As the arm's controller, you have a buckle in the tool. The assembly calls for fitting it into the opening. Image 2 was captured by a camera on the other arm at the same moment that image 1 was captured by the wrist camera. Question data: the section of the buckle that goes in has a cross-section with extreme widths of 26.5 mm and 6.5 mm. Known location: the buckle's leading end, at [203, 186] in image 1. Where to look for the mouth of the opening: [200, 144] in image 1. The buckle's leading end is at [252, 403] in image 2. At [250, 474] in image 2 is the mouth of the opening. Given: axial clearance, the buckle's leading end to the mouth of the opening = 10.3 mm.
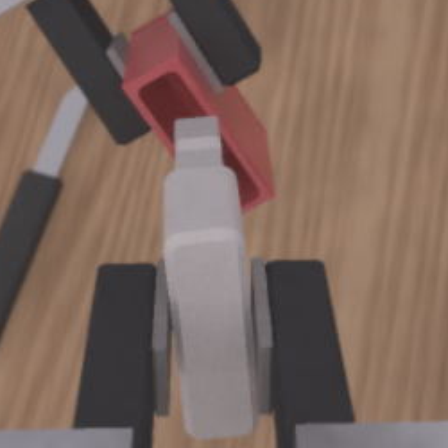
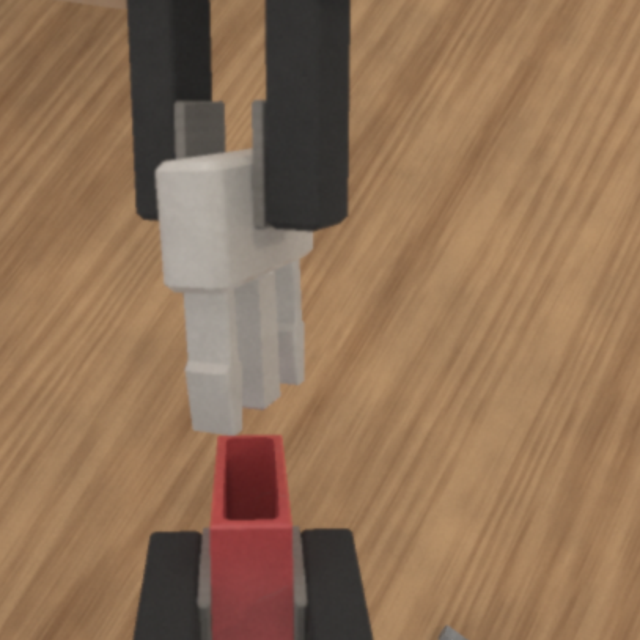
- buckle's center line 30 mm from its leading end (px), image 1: [212, 313]
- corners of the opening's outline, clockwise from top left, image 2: [226, 437], [273, 437], [280, 519], [221, 520]
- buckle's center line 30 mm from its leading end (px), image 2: [241, 194]
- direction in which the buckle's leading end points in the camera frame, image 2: [0.05, 0.97, 0.22]
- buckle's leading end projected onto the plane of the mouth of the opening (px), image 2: [253, 469]
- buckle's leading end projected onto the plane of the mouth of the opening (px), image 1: [202, 152]

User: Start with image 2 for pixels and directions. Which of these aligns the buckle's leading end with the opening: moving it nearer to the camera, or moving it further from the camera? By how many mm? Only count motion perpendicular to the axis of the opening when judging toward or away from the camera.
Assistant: nearer, 2 mm

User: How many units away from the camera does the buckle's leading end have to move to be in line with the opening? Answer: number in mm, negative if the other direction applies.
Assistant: -2

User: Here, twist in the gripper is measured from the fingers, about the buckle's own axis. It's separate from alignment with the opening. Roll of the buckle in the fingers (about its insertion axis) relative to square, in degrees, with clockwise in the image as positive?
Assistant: -4°

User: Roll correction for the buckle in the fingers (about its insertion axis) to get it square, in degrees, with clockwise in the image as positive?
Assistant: 4°

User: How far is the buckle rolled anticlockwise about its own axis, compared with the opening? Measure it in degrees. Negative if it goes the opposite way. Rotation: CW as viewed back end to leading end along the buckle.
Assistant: -27

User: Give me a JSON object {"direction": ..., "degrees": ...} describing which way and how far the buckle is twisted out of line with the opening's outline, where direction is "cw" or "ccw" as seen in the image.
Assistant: {"direction": "cw", "degrees": 27}

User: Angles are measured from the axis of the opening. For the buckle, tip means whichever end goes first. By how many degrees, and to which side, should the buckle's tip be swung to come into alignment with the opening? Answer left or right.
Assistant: 2 degrees, left

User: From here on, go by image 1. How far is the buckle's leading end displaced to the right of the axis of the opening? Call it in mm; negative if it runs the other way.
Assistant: 0
